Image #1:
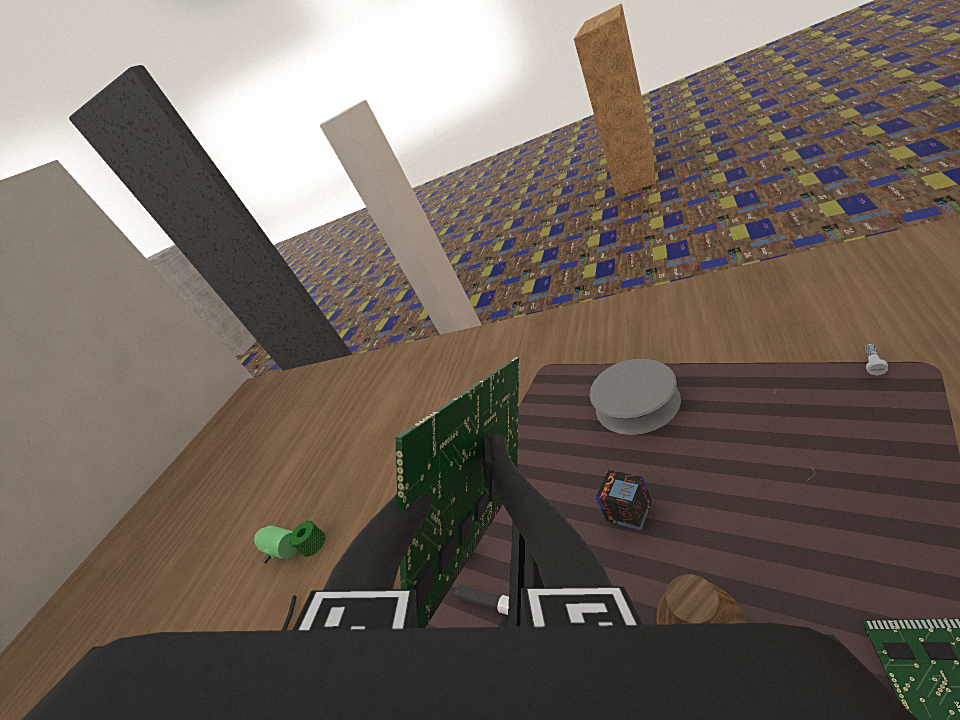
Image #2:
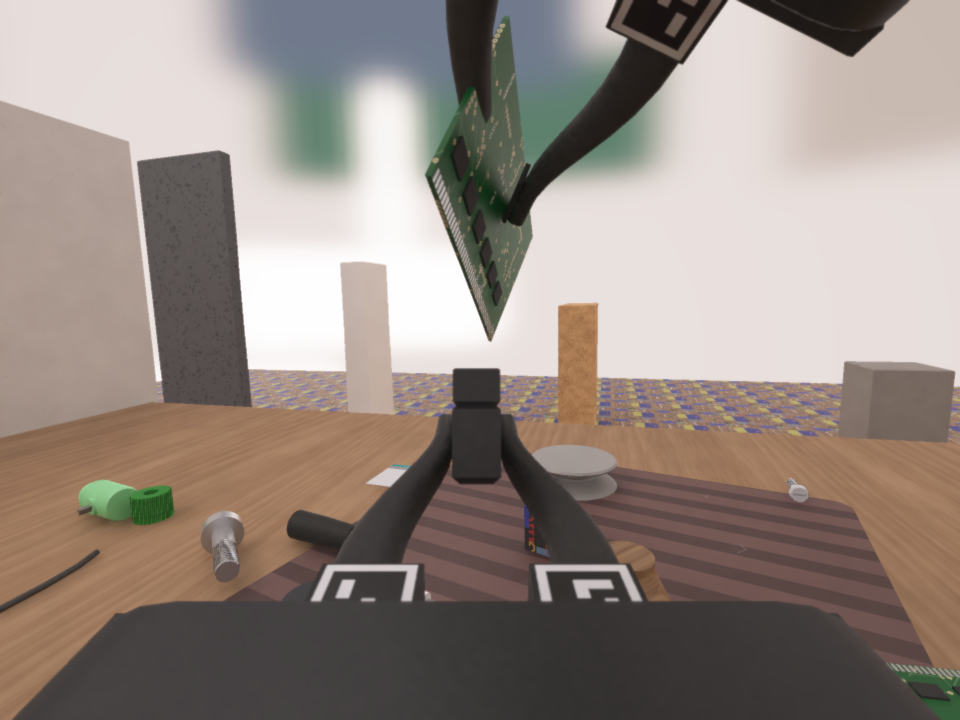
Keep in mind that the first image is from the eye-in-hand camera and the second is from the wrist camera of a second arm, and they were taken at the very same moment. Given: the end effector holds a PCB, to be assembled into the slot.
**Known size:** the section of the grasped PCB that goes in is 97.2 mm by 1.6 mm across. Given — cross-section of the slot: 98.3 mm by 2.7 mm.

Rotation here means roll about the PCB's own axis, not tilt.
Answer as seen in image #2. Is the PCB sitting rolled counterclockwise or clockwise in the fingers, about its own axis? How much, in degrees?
counterclockwise, 21°
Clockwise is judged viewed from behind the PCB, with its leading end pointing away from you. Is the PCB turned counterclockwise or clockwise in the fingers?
clockwise
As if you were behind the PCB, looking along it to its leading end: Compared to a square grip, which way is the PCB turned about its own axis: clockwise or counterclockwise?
clockwise
